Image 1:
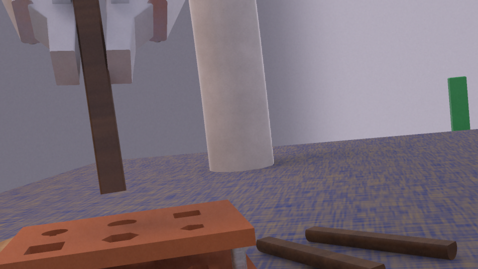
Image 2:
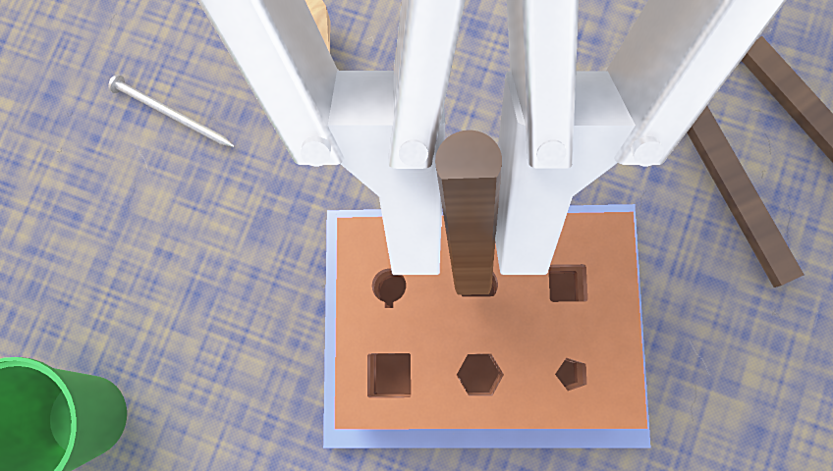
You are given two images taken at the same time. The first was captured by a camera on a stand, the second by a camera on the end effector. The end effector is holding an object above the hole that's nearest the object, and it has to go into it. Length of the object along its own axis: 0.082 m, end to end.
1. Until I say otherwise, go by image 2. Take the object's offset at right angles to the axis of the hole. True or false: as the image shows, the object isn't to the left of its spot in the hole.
False

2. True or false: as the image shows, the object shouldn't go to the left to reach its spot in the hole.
True

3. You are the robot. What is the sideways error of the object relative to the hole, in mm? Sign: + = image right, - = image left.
-1.7 mm

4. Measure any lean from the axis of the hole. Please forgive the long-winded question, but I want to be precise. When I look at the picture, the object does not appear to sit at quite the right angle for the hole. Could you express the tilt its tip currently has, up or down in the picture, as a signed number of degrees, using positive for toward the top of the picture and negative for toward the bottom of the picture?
-7°

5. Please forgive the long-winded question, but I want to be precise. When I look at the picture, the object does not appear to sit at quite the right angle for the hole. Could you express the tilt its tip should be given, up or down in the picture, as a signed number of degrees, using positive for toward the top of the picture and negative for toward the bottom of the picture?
+7°

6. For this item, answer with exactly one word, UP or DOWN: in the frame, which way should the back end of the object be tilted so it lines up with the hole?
DOWN

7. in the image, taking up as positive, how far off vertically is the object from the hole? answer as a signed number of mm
-1.2 mm

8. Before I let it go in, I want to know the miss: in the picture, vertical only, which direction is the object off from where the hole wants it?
Down

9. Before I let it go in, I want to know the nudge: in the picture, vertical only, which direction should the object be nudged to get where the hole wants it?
Up

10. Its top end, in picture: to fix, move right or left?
right

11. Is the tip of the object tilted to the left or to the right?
The tip is tilted to the right.

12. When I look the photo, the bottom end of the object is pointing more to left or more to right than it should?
right
